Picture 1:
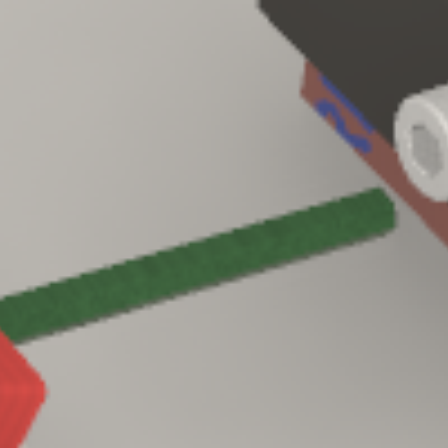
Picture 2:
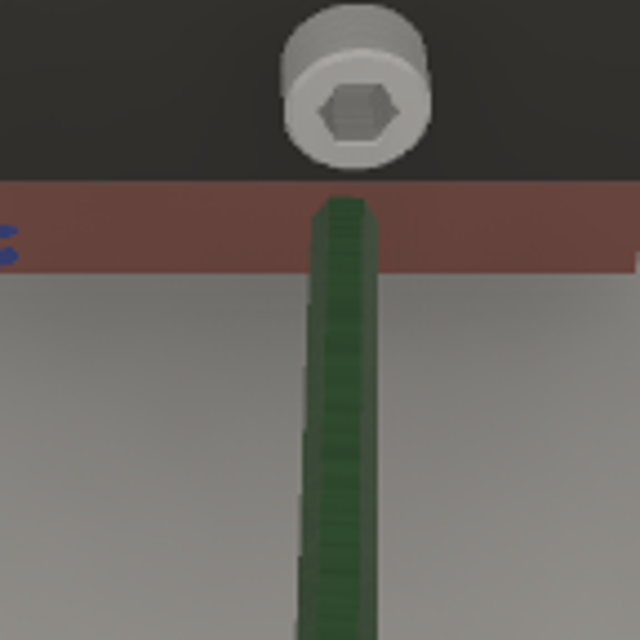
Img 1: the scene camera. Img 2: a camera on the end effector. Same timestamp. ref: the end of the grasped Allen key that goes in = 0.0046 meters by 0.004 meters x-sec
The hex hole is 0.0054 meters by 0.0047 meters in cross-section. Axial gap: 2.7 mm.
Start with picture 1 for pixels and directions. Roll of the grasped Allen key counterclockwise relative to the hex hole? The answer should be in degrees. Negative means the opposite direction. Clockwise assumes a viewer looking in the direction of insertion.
0
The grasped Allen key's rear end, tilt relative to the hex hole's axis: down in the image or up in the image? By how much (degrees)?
Up, 3 degrees
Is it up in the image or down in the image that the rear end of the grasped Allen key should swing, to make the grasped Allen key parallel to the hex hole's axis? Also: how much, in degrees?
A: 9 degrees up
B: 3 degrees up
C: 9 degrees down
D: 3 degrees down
D
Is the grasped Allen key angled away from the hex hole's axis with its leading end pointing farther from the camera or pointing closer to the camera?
Closer
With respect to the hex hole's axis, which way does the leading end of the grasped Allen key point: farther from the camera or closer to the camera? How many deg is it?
Closer, 2 degrees
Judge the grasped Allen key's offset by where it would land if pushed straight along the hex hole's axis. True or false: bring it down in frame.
False
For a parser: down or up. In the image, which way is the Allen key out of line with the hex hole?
down
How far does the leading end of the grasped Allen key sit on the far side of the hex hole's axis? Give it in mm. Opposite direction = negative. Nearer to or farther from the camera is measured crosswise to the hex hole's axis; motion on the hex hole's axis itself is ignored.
+5.4
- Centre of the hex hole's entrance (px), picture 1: [424, 150]
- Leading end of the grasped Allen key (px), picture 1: [385, 210]
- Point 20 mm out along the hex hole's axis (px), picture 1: [241, 216]
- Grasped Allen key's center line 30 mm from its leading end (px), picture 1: [98, 295]
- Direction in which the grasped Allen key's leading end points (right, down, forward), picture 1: [0.88, -0.22, 0.43]
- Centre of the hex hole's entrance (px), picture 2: [358, 114]
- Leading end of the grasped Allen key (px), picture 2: [344, 218]
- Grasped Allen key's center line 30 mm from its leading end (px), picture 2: [338, 531]
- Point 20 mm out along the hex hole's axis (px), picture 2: [377, 310]
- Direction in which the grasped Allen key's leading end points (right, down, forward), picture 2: [0.07, -0.75, 0.66]
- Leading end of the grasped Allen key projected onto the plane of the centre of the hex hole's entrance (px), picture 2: [342, 193]
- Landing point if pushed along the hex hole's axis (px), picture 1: [409, 201]
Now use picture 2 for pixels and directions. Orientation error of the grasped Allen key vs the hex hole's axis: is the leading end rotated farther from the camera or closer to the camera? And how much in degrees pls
Farther, 1 degree
